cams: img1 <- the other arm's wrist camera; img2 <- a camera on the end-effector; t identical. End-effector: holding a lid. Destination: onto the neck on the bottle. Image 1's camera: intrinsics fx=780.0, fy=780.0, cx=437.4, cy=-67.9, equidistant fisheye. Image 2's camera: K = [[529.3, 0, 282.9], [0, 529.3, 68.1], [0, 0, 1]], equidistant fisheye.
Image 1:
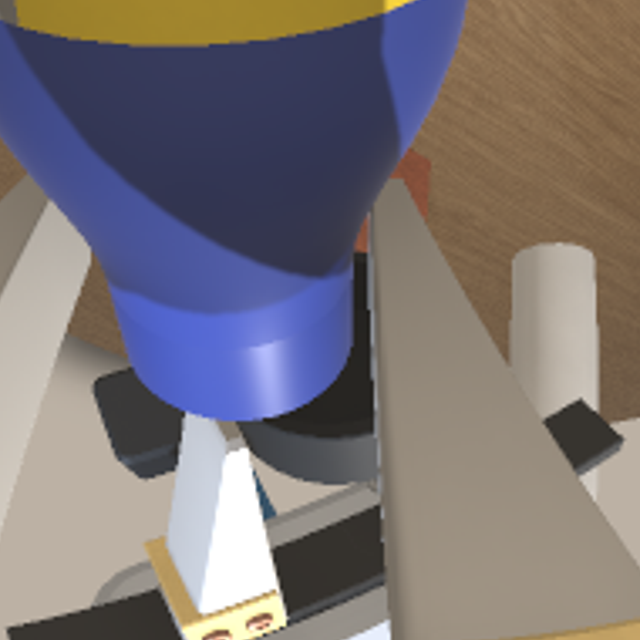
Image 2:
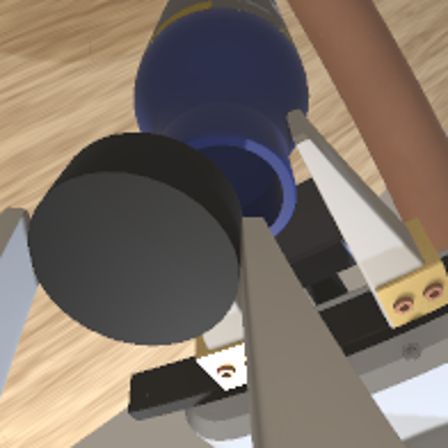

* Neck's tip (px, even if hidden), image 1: (238, 332)
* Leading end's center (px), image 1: (329, 335)
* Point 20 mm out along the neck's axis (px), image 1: (252, 426)
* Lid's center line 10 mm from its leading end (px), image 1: (334, 376)
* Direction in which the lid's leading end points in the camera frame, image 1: [0.03, -0.90, -0.43]
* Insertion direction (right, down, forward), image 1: [0.07, -0.94, -0.34]
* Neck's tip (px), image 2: (222, 199)
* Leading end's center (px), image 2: (147, 219)
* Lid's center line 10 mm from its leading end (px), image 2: (134, 255)
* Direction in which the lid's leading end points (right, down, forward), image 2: [-0.02, -0.28, 0.96]
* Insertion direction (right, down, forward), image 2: [-0.11, -0.33, 0.94]
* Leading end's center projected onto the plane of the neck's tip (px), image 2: (152, 193)
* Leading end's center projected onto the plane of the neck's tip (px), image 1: (328, 295)
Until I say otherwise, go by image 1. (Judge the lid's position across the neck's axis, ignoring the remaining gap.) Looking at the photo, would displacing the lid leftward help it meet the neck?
Yes
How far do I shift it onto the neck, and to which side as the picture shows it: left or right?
10.8 mm to the left
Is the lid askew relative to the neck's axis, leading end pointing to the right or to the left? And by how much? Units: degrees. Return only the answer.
Left, 4°
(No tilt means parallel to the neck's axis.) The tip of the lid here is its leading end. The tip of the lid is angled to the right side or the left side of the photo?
It is angled to the left side.
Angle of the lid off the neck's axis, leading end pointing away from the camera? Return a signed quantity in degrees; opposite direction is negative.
-5
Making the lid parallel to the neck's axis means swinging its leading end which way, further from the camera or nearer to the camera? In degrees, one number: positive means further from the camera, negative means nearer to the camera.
5
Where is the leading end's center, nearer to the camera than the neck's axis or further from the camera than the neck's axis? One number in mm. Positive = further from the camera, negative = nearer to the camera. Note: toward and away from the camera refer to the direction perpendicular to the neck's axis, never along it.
5.3
